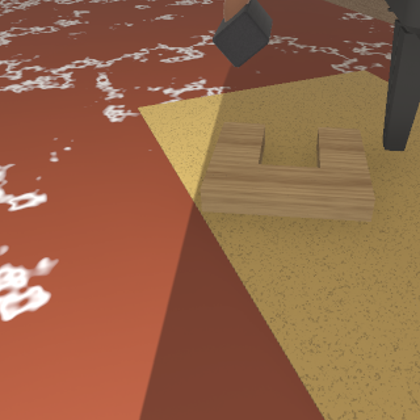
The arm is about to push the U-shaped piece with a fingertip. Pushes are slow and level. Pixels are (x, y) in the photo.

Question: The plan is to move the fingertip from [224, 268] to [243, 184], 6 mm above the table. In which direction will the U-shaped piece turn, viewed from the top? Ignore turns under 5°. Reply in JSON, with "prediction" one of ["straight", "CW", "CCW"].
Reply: {"prediction": "CW"}
